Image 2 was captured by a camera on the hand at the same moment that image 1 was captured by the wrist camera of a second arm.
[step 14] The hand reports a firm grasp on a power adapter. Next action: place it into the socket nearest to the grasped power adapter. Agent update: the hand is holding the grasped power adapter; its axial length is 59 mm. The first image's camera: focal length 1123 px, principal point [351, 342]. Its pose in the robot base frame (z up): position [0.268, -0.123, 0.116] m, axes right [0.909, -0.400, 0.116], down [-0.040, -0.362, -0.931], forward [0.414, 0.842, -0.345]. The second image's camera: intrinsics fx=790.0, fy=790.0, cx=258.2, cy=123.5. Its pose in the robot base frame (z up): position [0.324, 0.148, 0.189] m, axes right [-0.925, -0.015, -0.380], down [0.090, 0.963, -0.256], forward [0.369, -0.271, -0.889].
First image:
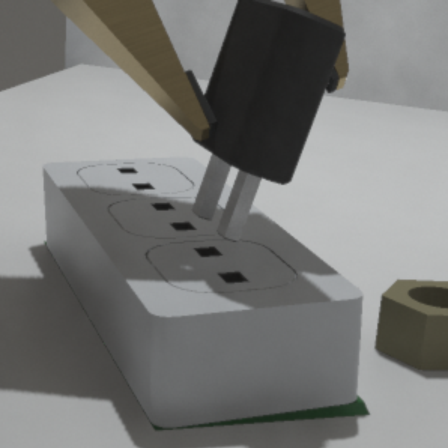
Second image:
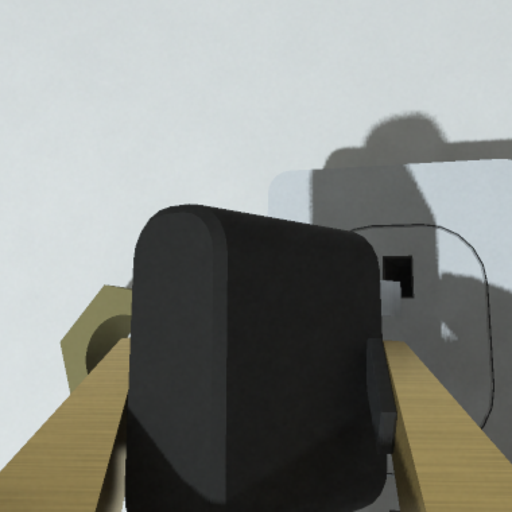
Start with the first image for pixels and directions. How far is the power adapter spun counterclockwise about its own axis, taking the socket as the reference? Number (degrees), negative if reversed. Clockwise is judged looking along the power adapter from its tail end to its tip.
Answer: 0
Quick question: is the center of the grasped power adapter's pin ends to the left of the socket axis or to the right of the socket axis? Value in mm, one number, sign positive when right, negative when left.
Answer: -2
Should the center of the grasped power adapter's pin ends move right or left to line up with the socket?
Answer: Right
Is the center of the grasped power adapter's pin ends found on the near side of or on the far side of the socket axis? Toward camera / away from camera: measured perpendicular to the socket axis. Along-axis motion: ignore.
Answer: Far side
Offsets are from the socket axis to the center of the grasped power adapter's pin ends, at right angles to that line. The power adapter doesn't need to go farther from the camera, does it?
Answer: No, it doesn't.
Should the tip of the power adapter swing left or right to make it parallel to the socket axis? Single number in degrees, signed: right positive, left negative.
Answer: 19
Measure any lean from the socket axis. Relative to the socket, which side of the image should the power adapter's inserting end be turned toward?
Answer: Right
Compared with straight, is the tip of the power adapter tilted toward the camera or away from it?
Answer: The tip is tilted 8° toward the camera.
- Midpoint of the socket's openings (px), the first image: [220, 264]
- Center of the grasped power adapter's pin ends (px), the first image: [213, 227]
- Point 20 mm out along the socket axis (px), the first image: [220, 189]
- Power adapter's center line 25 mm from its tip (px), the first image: [246, 136]
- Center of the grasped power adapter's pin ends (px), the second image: [395, 360]
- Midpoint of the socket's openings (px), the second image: [399, 333]
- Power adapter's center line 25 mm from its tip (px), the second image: [317, 364]
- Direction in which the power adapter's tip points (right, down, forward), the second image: [0.63, 0.20, 0.75]
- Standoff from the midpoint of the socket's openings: 9 mm
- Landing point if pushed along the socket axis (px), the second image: [402, 360]
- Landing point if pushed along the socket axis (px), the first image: [213, 258]
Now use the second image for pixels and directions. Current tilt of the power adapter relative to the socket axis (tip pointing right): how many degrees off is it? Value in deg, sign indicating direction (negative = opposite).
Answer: 21
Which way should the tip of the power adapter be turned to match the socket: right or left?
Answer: Left
